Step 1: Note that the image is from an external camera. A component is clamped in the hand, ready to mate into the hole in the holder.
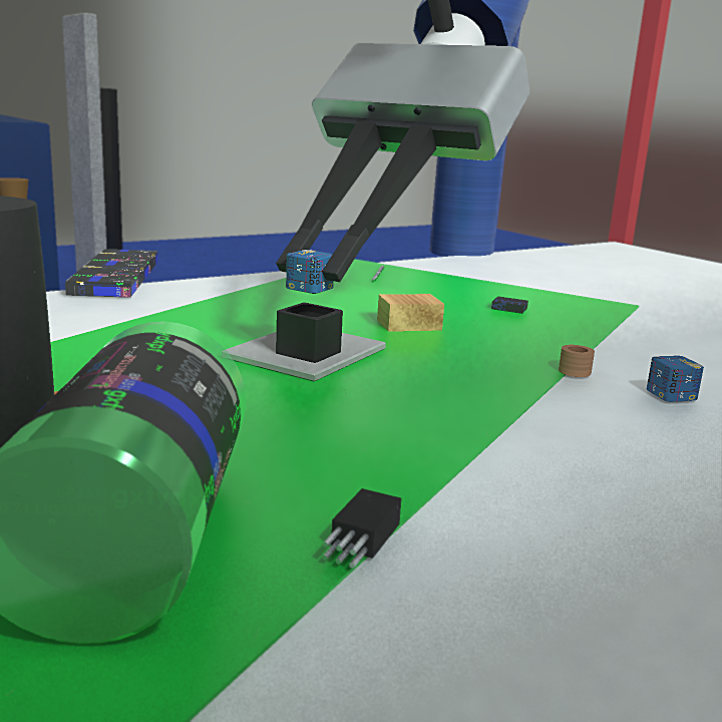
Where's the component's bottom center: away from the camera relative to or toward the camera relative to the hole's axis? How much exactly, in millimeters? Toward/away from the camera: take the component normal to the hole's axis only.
Hard to tell from this view: probably between 7.0 mm toward and 4.0 mm away. A closer look or another angle would help.
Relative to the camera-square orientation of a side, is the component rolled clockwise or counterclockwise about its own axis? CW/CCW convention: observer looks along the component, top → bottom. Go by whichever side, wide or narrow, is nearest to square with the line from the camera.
Clockwise
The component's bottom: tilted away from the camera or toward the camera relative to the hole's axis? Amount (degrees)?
0.0 deg
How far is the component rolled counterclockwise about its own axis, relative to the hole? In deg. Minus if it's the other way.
0.0
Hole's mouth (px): (310, 310)
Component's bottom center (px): (309, 288)
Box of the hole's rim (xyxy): [282, 303, 337, 317]
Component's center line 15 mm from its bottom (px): (310, 263)
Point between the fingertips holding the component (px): (307, 272)
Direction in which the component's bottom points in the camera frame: [-0.06, 0.95, 0.31]
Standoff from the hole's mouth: 13.7 mm
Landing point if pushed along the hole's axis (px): (308, 310)
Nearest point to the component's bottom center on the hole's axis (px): (310, 288)
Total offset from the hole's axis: 0.9 mm
